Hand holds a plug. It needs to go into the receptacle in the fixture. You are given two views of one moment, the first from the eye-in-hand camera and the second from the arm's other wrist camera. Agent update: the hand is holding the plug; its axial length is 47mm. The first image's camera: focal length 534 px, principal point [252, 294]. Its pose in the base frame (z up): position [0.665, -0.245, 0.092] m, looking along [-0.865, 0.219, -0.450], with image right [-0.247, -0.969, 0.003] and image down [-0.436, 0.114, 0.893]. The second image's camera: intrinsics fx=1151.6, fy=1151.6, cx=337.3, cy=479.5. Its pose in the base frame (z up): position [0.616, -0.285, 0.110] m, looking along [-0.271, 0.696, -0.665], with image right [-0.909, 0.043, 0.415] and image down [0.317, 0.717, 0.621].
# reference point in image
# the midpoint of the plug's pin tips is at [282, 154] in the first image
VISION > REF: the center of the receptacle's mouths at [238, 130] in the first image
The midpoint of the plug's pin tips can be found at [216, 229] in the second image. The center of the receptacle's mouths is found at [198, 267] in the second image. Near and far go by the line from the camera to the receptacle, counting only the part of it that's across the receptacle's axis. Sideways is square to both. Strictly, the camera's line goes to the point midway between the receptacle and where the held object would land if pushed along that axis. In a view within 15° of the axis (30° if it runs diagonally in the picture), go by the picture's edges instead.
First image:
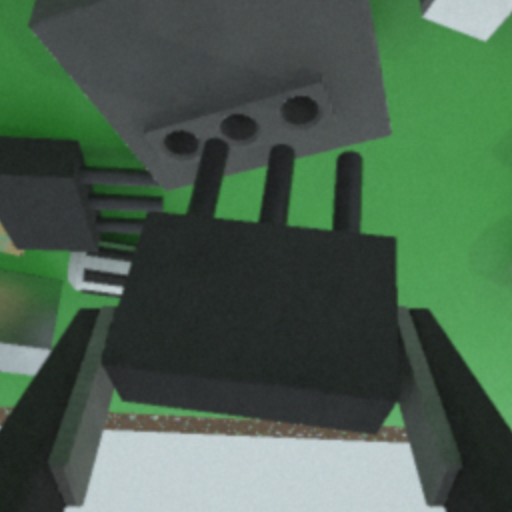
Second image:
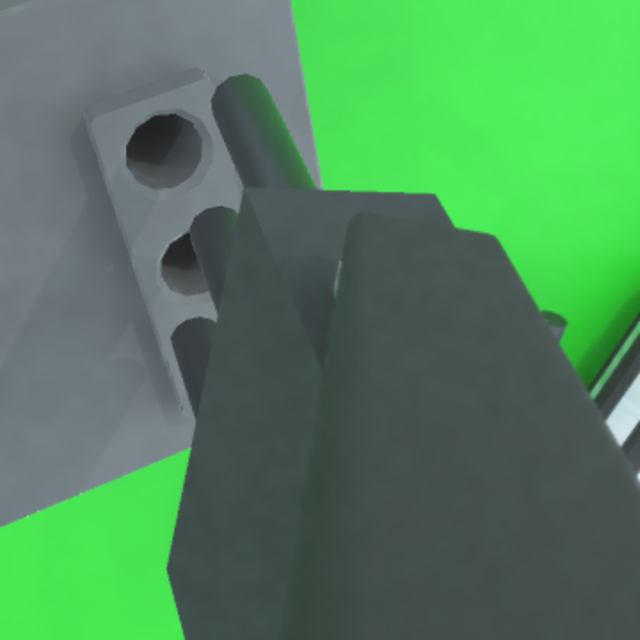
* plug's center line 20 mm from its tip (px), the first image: [270, 241]
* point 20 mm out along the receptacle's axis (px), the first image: [237, 218]
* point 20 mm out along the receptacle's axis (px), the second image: [278, 386]
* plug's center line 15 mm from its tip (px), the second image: [260, 344]
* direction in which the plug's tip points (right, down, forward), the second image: [-0.30, -0.73, 0.62]
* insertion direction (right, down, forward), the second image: [-0.41, -0.62, 0.67]
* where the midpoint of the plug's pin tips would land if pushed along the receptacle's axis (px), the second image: [187, 189]
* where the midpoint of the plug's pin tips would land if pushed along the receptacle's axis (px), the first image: [281, 122]
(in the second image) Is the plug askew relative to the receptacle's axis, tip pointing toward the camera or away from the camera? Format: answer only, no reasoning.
toward
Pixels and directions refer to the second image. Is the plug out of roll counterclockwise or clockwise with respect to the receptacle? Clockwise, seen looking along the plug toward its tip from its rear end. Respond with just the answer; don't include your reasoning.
clockwise
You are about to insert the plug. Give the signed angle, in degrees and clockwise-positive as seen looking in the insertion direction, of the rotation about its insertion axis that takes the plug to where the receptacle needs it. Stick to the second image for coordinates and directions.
-20.5°
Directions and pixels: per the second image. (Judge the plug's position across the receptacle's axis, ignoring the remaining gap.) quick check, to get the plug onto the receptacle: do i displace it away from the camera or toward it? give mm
away from the camera, 7.6 mm
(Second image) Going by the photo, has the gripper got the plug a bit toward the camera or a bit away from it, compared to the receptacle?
A bit toward the camera, 7.6 mm.
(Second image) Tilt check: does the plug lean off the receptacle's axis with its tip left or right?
right
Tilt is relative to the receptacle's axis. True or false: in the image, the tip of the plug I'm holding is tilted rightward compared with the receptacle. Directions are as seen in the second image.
True
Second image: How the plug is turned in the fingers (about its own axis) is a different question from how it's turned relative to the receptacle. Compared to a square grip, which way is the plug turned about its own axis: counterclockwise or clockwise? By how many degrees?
0.4° clockwise
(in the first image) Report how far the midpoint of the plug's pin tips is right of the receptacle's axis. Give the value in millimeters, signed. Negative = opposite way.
8.1
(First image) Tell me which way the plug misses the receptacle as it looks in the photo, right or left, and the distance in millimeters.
Right, 8.1 millimeters
